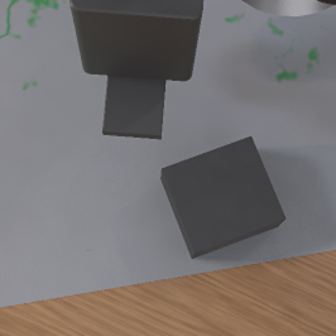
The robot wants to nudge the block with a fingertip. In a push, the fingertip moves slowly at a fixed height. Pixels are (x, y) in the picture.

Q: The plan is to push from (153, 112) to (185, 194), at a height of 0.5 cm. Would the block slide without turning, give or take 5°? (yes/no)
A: no
